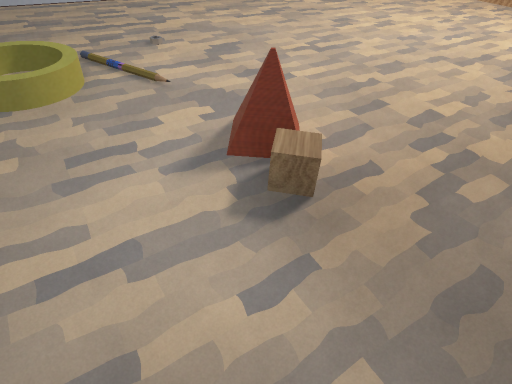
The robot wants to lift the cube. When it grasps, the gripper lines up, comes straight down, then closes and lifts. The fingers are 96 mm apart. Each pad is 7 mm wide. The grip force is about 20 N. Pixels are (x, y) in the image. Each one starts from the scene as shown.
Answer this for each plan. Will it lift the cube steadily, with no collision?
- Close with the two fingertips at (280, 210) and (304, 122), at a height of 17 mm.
Yes
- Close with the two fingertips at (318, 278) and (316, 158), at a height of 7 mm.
No
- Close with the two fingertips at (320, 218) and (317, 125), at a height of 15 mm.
Yes
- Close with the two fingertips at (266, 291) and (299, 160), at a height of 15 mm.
No
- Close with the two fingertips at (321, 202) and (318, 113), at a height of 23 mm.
Yes
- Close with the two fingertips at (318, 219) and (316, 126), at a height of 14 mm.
Yes
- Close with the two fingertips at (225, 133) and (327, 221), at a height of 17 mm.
No
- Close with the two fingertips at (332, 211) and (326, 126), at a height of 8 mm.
No
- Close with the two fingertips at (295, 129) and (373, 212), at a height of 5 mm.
No
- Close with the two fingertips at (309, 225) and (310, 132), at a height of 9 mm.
Yes
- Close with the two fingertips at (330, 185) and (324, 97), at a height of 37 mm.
No
